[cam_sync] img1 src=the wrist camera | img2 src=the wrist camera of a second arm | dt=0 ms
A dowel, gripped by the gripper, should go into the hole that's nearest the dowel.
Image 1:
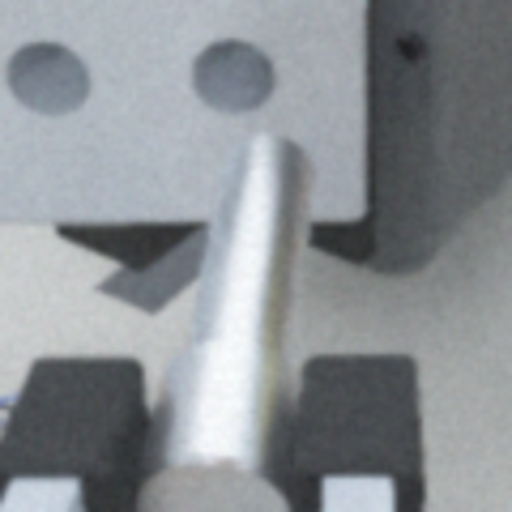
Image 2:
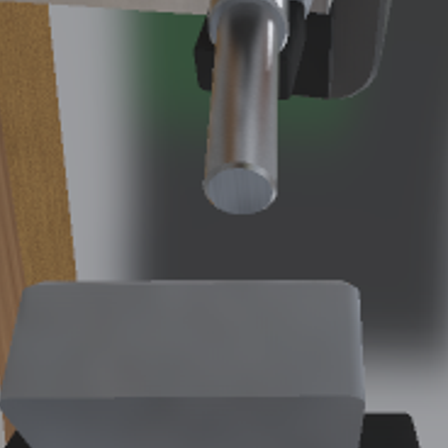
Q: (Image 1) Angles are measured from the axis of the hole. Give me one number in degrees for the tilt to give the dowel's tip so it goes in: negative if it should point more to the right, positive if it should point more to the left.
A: +2°
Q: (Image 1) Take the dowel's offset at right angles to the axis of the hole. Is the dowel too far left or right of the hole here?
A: right
